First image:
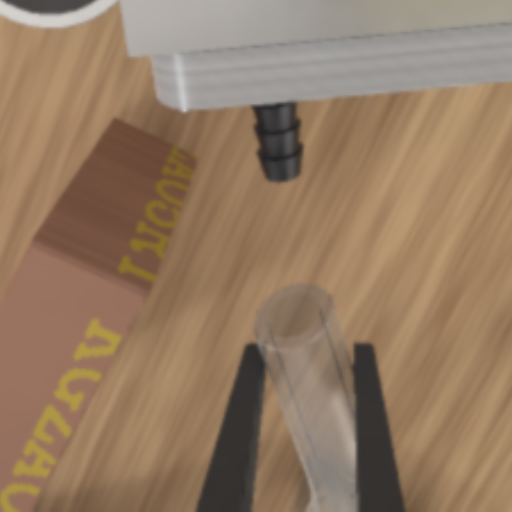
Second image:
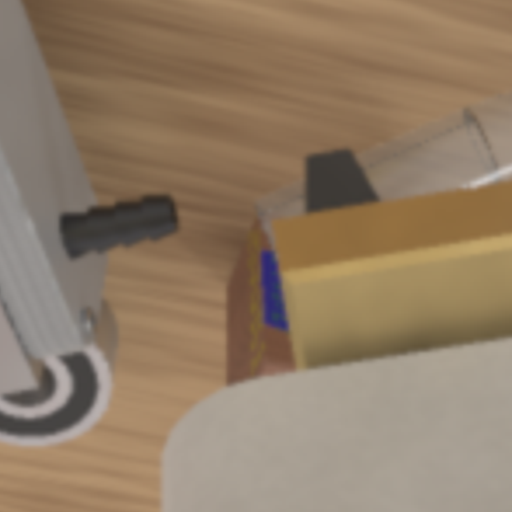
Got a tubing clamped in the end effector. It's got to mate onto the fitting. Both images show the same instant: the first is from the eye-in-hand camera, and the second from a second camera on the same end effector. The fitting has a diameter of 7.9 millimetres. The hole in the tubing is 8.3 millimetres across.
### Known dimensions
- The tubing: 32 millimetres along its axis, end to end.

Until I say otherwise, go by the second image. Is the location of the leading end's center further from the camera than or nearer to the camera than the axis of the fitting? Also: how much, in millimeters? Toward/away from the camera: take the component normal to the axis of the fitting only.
13 mm nearer
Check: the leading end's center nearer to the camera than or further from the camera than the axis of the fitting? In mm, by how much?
13 mm nearer
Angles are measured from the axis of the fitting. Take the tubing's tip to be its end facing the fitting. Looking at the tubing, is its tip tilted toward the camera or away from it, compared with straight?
toward
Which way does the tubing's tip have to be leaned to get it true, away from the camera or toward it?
Away
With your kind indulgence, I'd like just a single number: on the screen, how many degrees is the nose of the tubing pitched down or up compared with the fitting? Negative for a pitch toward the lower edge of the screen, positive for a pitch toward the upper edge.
-12°
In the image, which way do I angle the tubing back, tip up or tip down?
Tip up
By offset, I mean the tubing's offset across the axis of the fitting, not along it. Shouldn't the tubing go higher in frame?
Yes
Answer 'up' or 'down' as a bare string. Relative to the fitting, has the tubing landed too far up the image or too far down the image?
down
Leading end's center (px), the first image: [292, 314]
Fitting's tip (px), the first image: [283, 173]
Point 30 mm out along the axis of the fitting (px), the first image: [301, 330]
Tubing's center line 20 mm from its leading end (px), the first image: [324, 407]
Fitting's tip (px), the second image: [174, 212]
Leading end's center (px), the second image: [271, 240]
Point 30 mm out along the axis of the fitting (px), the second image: [361, 171]
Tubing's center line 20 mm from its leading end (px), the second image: [399, 184]
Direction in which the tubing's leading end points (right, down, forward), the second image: [-0.91, 0.40, 0.13]
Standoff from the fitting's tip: 16 mm
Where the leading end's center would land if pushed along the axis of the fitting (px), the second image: [168, 262]
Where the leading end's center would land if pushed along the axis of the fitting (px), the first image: [281, 221]
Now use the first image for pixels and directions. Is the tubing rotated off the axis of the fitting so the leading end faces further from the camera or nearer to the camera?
Nearer
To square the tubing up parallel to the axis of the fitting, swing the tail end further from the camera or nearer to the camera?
Nearer
